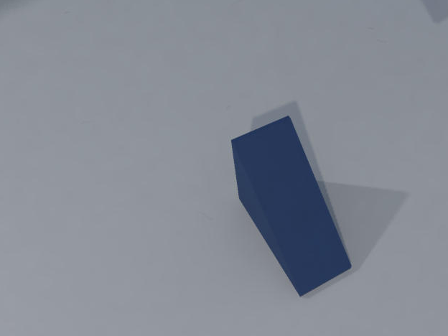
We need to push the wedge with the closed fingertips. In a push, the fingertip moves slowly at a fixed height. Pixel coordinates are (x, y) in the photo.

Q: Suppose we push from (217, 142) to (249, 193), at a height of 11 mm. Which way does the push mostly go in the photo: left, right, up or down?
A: down

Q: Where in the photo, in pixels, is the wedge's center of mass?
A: (283, 201)

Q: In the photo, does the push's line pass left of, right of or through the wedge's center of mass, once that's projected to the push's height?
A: Left of it

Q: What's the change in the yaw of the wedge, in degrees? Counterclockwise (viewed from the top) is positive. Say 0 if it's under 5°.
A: 9
